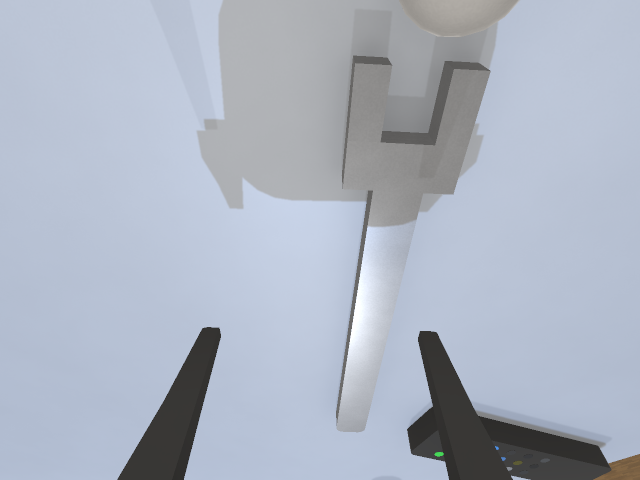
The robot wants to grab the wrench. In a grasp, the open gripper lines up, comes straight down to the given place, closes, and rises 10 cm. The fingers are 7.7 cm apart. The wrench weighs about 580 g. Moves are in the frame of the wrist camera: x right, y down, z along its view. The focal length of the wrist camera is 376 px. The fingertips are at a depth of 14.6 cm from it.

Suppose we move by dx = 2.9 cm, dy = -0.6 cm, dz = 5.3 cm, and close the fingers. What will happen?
It's held firmly, and lifts cleanly.

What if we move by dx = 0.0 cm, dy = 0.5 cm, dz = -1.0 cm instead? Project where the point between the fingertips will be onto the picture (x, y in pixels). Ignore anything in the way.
(319, 353)

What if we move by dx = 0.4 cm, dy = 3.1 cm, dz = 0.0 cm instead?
(329, 413)

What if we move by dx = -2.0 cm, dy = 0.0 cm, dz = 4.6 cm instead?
(279, 310)

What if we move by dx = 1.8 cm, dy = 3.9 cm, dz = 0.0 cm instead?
(364, 432)

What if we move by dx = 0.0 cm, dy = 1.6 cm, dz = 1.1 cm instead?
(319, 365)

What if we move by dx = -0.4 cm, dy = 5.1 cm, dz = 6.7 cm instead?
(312, 394)

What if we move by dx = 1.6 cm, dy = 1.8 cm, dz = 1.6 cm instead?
(357, 364)
